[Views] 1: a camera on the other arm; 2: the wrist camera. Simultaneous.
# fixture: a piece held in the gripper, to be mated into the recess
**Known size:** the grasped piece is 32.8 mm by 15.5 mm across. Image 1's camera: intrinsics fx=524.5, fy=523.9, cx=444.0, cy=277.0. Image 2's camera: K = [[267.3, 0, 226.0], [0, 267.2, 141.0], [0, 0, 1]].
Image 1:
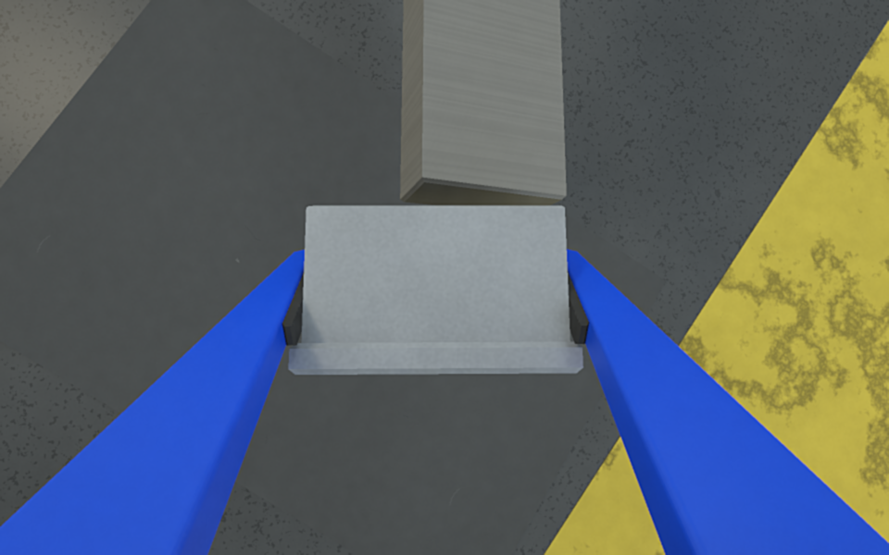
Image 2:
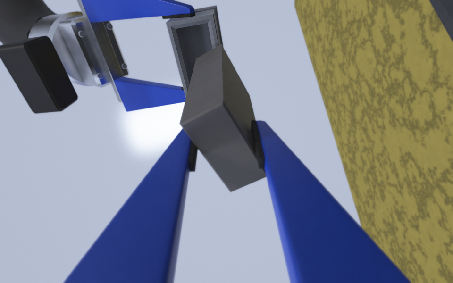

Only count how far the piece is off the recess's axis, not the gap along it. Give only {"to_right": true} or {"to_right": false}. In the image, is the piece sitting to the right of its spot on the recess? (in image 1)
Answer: {"to_right": true}

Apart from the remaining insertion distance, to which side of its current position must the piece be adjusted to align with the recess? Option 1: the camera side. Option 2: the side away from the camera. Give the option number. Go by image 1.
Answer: 1
